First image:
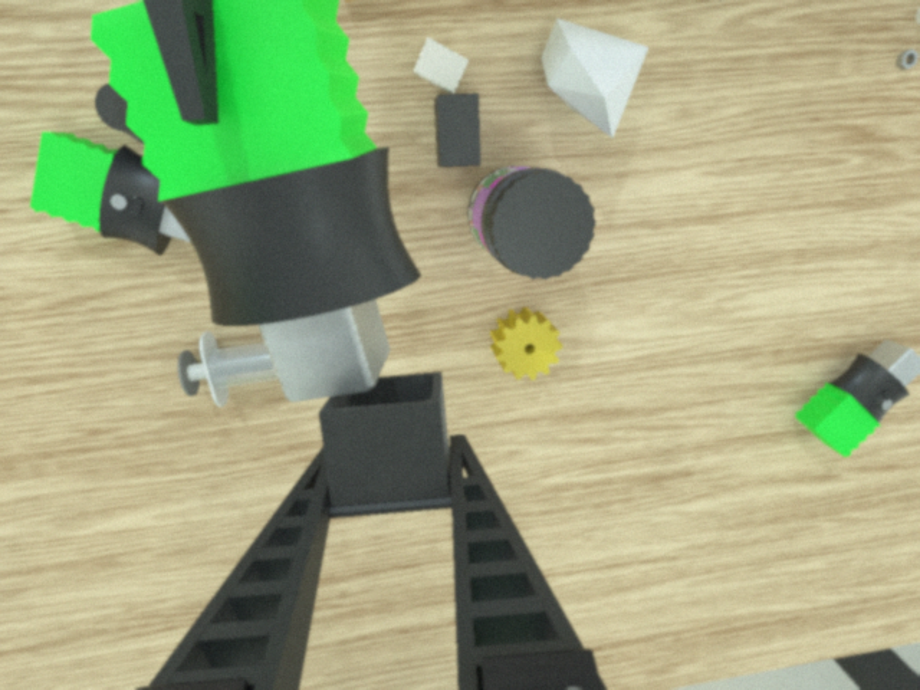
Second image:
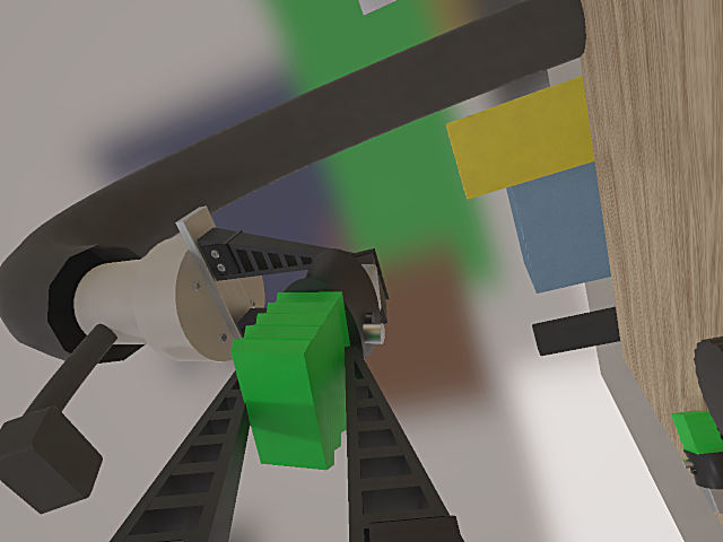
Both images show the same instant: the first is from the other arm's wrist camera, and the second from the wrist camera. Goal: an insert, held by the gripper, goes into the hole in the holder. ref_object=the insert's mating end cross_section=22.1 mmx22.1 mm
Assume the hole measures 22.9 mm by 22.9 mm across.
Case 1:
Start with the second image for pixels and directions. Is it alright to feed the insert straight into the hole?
No. Tilt the insert's rear end 13° right and 4° away from the camera, pivoting on its leading end. Twist it 7° counterclockwise, as seen from its rear end. Move the insert 0.001 m left and 0.012 m away from the camera. Then guide it straight in.
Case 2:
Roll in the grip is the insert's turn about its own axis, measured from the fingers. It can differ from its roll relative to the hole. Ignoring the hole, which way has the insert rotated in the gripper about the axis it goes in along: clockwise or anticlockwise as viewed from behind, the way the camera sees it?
anticlockwise
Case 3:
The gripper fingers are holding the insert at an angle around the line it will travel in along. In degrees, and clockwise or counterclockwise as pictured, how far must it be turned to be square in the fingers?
3 degrees, clockwise
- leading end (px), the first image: [341, 375]
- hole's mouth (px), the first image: [386, 389]
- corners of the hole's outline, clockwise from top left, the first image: [347, 381], [434, 373], [431, 400], [329, 409]
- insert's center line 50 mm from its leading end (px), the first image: [274, 171]
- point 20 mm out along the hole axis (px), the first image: [376, 308]
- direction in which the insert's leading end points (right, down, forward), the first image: [0.21, 0.90, 0.39]
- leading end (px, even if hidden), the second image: [355, 287]
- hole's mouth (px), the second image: [352, 306]
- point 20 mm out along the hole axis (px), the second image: [350, 331]
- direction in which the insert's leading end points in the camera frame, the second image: [0.23, -0.38, 0.90]
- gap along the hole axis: 0.003 m
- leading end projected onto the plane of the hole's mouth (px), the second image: [355, 283]
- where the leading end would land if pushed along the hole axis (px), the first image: [343, 388]
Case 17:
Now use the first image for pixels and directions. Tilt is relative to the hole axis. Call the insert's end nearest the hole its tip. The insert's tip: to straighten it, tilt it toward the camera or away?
Toward, by 10°.
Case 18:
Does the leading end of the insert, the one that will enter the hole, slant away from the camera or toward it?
away
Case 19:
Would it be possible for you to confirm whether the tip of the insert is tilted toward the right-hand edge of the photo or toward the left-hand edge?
It is tilted toward the right-hand edge.
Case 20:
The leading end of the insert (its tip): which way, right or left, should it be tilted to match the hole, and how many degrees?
Left, 10°
